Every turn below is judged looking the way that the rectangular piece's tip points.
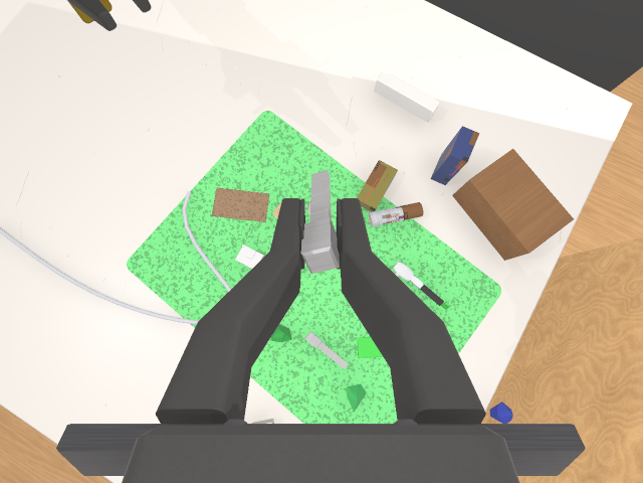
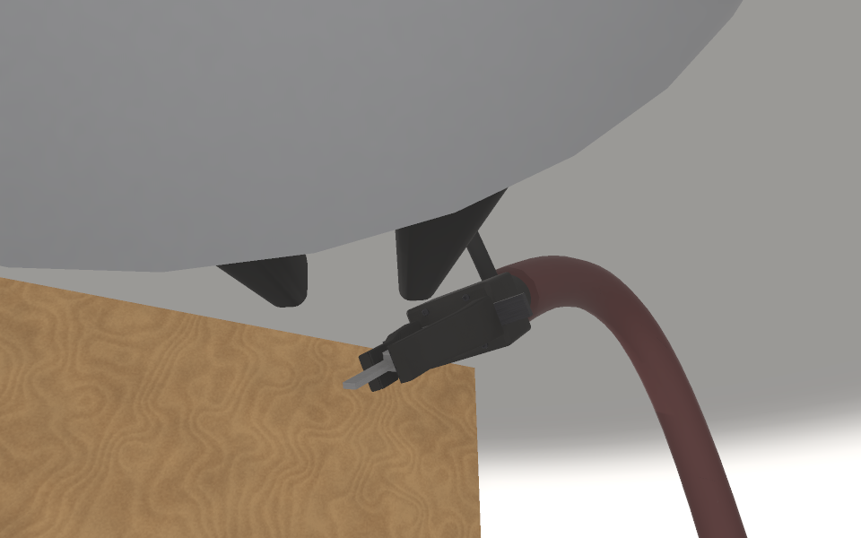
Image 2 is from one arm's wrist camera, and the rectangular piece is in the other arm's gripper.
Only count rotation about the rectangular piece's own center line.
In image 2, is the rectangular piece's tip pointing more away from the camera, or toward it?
toward
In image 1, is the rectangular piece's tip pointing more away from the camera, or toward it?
away
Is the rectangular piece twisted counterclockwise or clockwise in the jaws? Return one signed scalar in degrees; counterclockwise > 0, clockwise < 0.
18
